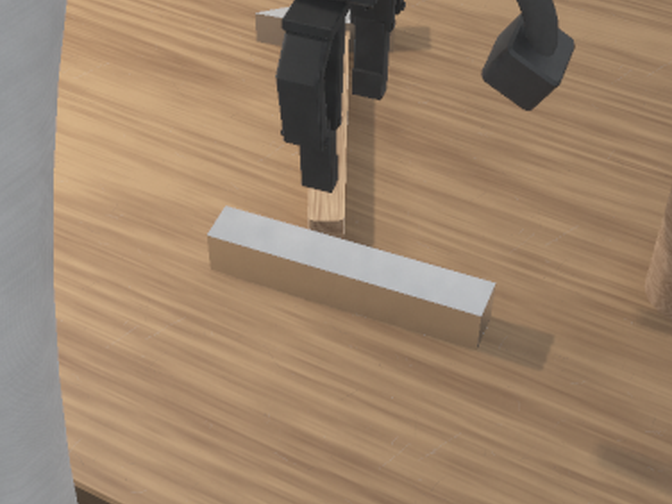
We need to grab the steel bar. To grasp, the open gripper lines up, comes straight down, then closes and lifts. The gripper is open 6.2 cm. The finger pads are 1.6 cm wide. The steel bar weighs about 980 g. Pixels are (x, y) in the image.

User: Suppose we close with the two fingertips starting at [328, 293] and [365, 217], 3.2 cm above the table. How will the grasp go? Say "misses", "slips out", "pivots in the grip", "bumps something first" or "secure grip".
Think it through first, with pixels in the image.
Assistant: Way in: clear.
Between the pads: nothing. They close 0.3 cm short of it.
Answer: misses
